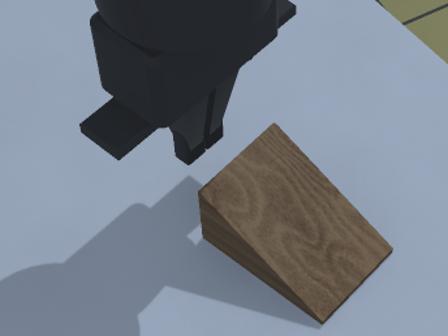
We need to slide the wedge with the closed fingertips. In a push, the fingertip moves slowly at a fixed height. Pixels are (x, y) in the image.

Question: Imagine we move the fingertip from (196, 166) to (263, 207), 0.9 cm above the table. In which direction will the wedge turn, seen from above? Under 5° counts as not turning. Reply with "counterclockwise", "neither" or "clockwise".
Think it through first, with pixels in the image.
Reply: In the image, it goes mostly right.
The center of mass is at (280, 217).
The push's line passes through the center of mass.
Pushing right, through the center of mass, slides it with almost no turn.
Answer: neither
